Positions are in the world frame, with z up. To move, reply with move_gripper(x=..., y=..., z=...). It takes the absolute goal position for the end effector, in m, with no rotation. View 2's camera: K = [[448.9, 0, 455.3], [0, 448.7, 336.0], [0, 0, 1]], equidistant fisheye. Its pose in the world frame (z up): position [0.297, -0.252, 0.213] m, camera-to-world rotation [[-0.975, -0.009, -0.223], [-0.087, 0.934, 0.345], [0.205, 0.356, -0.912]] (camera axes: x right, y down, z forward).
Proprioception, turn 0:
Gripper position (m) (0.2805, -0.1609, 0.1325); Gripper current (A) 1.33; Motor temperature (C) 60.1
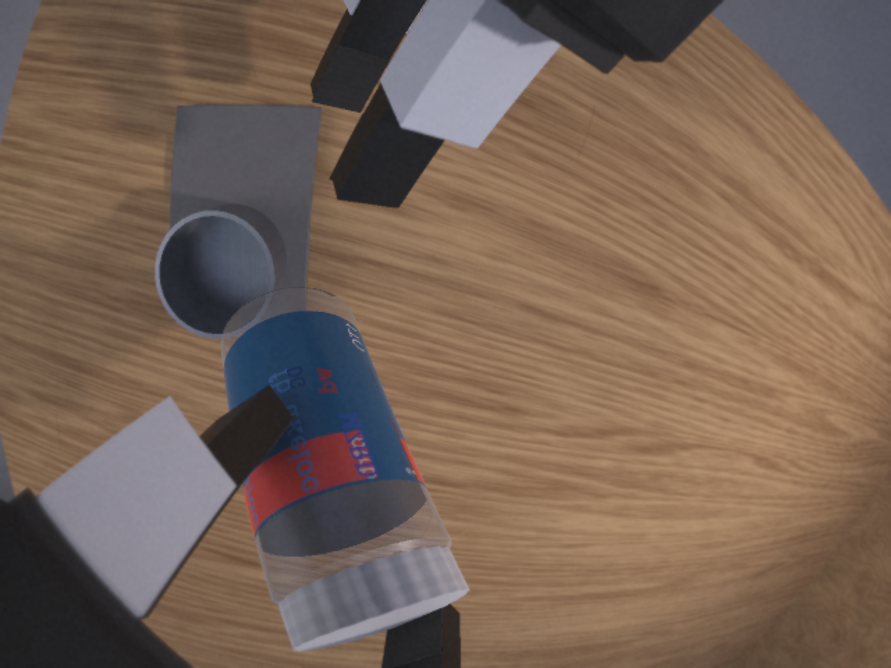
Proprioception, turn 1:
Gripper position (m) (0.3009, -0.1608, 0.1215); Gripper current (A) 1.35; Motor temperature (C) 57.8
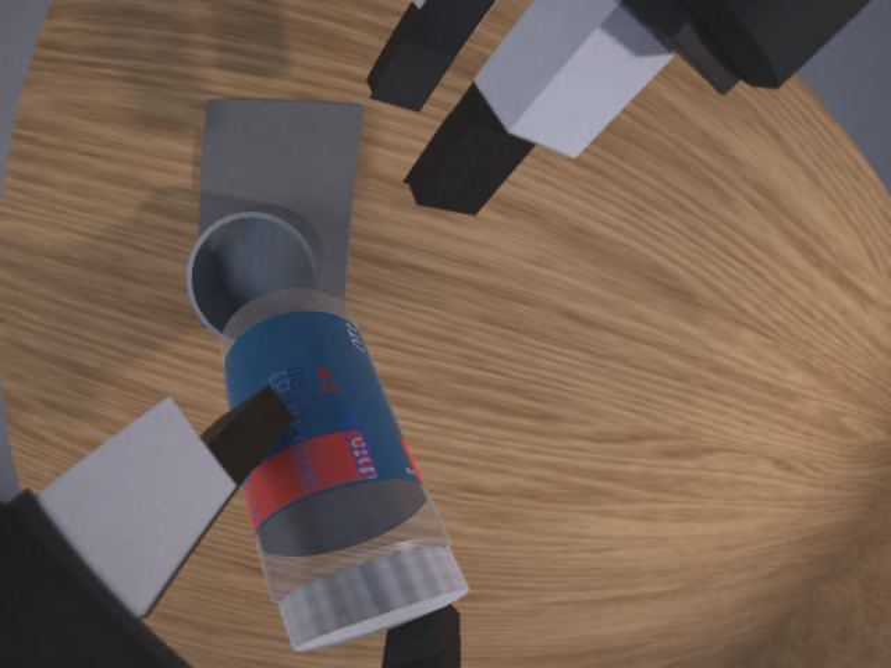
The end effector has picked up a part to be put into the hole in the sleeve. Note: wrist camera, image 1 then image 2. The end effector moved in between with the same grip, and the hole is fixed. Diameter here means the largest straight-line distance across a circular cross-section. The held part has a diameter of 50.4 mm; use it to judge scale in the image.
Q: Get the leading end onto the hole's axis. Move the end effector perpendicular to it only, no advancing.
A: move_gripper(x=0.3195, y=-0.1755, z=0.1215)

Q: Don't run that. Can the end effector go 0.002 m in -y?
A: move_gripper(x=0.3009, y=-0.1628, z=0.1215)

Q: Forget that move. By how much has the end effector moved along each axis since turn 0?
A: (0.0204, 0.0001, -0.0110)
